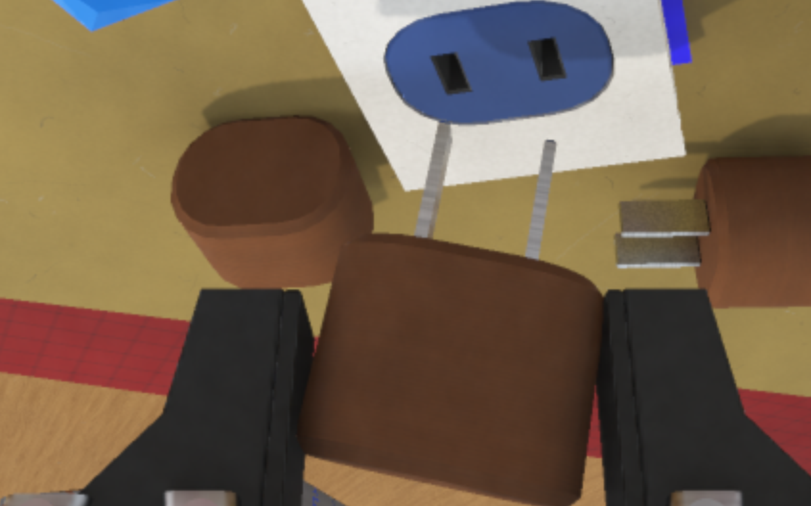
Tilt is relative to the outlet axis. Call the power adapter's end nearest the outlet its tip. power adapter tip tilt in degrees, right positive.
10.5

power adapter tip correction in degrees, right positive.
-10.5

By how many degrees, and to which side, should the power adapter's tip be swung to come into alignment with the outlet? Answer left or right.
10.5 degrees, left

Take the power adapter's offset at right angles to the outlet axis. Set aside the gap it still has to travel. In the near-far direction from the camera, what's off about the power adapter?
It's too near the camera.

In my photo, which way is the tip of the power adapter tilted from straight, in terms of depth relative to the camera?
Toward the camera

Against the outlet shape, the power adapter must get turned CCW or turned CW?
CCW

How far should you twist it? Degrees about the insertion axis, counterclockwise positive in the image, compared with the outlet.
+14.9

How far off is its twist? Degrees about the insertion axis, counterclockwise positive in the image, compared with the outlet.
-14.9
